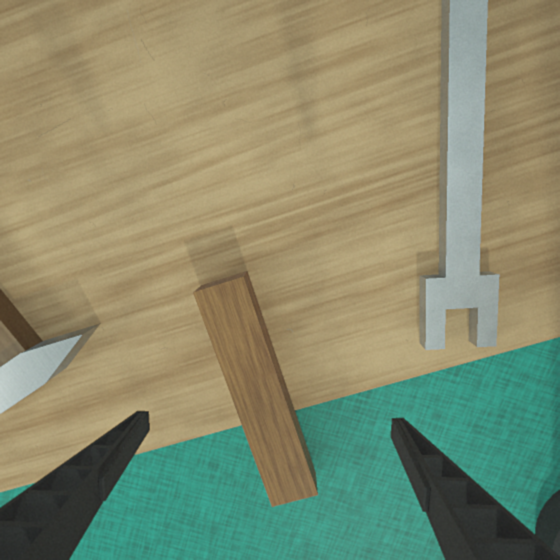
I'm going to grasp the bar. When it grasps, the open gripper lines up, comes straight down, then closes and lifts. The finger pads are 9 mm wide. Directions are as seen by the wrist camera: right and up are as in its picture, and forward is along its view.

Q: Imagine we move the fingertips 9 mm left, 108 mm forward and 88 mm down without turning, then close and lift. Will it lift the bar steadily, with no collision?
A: No
